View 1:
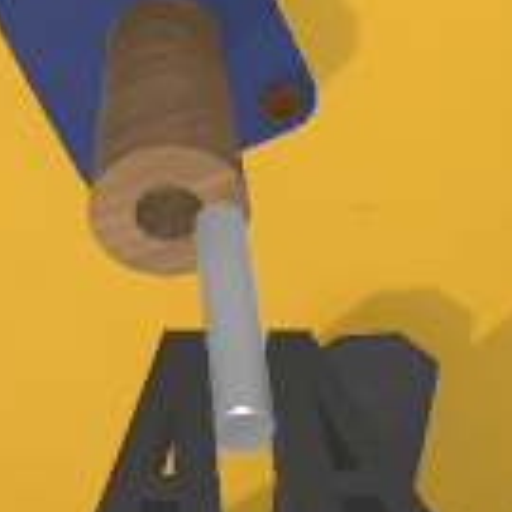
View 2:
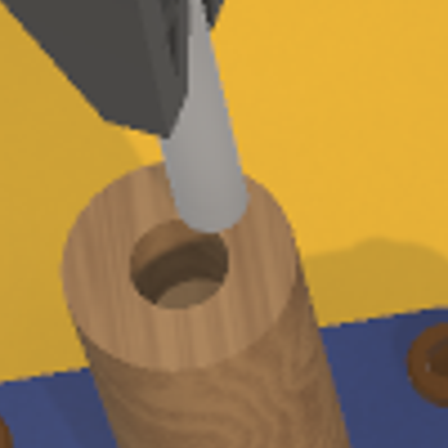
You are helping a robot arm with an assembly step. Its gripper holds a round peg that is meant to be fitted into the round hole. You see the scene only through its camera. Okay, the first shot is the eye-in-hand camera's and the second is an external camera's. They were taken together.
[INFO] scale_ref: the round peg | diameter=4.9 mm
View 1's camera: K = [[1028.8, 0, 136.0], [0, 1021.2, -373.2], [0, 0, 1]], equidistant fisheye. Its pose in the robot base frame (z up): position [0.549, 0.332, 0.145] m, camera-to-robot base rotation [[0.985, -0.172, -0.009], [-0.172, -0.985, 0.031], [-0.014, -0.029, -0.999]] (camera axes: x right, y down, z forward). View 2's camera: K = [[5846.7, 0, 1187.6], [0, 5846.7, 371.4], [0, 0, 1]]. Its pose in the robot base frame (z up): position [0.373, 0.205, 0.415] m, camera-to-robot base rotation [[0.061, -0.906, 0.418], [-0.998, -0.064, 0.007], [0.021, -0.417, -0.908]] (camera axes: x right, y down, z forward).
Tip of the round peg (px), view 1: [219, 220]
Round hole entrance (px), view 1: [168, 213]
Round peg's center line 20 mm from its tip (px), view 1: [232, 342]
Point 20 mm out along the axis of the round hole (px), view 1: [172, 331]
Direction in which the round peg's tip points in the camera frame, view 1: [0.02, 0.01, 1.00]
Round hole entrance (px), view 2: [179, 264]
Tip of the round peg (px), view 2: [212, 201]
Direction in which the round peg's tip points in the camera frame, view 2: [-0.04, 0.41, 0.91]
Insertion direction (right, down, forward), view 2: [-0.02, 0.42, 0.91]
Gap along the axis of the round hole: 0.2 mm
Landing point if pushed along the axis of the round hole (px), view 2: [212, 203]
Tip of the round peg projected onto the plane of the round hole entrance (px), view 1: [219, 219]
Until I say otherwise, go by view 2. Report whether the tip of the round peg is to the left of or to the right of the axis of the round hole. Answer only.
Right
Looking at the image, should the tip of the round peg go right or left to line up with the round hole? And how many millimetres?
Left, 3.4 mm
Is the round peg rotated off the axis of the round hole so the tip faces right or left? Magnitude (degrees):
Left, 1°
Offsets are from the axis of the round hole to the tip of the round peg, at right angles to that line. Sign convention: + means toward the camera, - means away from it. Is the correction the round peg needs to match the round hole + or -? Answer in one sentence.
The correction is +.
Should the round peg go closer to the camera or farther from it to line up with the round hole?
Closer
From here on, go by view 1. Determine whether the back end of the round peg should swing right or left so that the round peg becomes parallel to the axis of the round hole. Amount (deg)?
0°
